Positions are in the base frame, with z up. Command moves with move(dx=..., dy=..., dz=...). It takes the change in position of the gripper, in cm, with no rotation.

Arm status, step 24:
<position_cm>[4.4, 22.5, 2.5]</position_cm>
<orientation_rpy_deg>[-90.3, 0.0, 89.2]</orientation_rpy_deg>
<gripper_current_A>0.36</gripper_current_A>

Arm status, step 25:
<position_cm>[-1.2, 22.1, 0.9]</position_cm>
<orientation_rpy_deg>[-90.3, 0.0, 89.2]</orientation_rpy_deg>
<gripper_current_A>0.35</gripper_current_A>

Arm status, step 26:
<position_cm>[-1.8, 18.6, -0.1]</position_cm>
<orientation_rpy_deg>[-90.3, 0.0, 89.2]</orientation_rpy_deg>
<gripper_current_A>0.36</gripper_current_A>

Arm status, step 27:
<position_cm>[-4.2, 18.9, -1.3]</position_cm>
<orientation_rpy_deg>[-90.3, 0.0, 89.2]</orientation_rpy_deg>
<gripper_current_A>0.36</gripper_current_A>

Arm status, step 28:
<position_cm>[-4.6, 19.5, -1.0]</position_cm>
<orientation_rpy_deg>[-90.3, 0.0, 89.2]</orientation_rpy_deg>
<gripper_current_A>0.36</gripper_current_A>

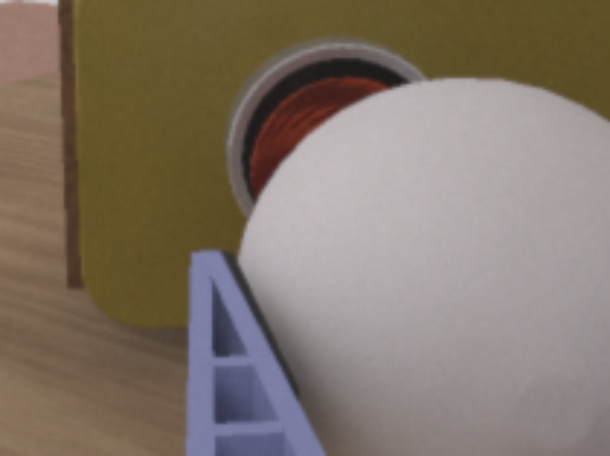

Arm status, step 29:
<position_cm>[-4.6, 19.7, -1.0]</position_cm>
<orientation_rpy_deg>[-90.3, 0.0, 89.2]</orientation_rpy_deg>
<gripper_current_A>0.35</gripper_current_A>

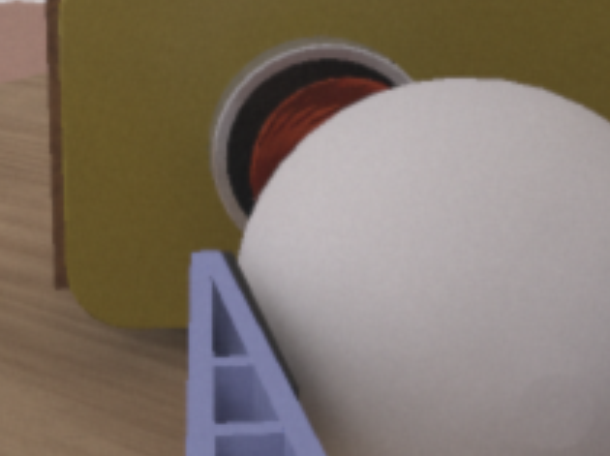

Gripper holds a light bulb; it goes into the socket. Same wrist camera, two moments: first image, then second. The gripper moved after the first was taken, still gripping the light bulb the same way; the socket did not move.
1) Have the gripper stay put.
move(dx=0.0, dy=0.0, dz=0.0)
